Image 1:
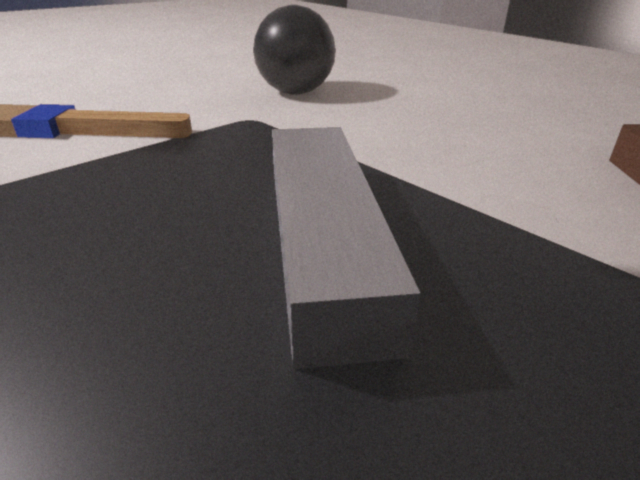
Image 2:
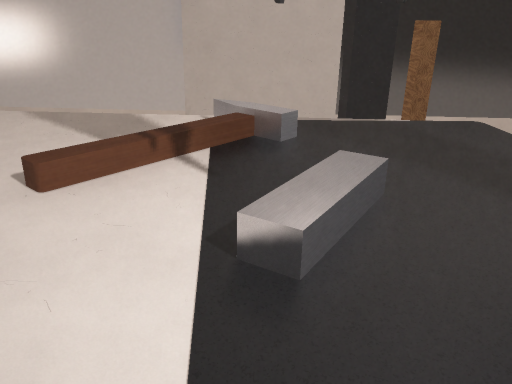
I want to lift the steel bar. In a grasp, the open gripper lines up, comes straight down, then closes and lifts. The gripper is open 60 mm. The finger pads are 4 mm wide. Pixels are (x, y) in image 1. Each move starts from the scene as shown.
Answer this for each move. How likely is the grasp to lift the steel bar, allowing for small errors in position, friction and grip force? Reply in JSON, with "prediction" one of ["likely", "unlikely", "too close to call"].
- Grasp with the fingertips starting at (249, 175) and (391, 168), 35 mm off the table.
{"prediction": "unlikely"}
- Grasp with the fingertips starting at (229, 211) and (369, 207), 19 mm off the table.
{"prediction": "too close to call"}
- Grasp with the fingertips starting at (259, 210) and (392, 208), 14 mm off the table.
{"prediction": "likely"}
